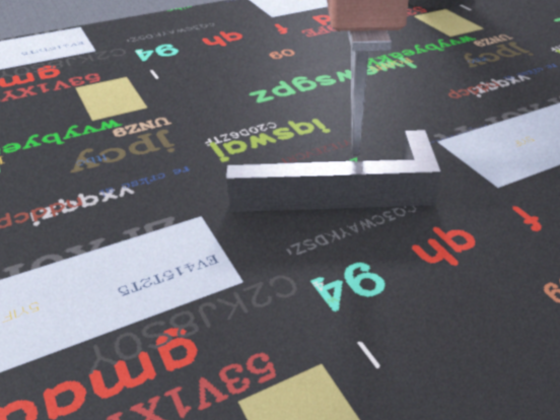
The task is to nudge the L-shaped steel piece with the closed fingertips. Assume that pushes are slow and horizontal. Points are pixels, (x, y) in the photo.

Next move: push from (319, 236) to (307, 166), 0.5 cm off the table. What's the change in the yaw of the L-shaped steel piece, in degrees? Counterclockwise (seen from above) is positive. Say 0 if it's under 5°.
-36
